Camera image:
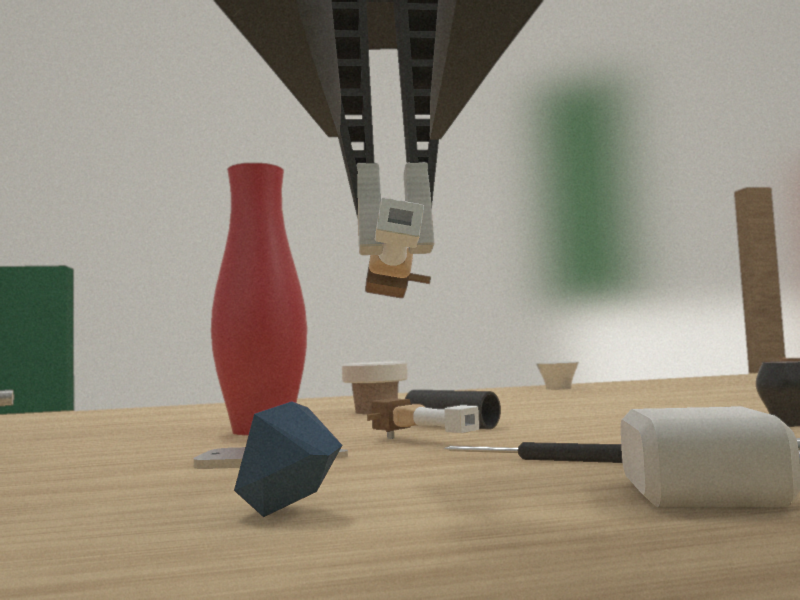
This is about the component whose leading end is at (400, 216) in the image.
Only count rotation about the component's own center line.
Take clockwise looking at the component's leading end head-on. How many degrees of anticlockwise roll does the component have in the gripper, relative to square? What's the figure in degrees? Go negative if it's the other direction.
-12.1
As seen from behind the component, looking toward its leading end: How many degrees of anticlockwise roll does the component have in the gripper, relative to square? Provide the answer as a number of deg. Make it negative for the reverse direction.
12.1
